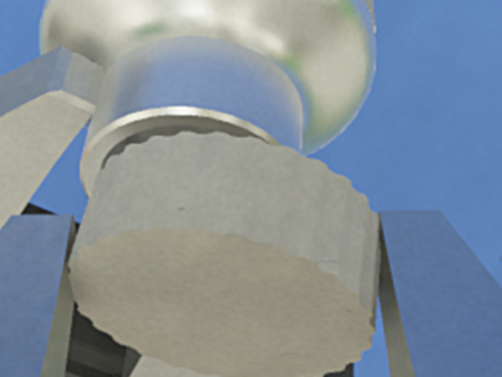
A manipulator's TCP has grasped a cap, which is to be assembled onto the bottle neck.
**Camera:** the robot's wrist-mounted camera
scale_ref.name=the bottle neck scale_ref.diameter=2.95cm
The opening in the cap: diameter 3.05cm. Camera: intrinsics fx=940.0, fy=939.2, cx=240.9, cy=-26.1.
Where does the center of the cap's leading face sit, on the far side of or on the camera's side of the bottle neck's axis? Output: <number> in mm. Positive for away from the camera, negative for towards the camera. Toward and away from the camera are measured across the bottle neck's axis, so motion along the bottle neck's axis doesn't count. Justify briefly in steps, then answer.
Leading end at [235, 220], bottle neck at [189, 187]
Gap along the axis ≈ 8.9 mm
Pushed straight on, it lands at [240, 162]
Its miss has a component of 29.7 px towards the camera
Scale that way ≈ 4.92 px/mm
Offset = 29.7 / 4.92 = 6.0 mm
Final answer: -6.0

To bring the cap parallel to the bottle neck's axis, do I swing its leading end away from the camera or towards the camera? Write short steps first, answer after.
Leading end at [235, 220]
10 mm back along its center line: [220, 297]
If it were straight, that would be at [229, 294]
The difference has a component of 5.1 px away from the camera
At about 4.97 px/mm, that's 5.1 / 4.97 = 1.0 mm
Its back end leans asin(1.0 / 10) = 6° that way, so its leading end points towards the camera
Final answer: Away

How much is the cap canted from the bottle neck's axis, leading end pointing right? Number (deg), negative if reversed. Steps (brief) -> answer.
Leading end at [235, 220]
10 mm back along its center line: [220, 297]
If it were straight, that would be at [229, 294]
The difference has a component of 8.5 px left
At about 8.84 px/mm, that's 8.5 / 8.84 = 1.0 mm
Its back end leans asin(1.0 / 10) = 6° that way, so its leading end points right
Final answer: 6

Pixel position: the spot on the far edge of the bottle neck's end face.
[184, 250]

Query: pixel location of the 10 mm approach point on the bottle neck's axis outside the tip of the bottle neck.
[180, 251]

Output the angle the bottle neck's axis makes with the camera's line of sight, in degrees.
52 degrees

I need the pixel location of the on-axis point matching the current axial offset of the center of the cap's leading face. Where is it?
[181, 244]
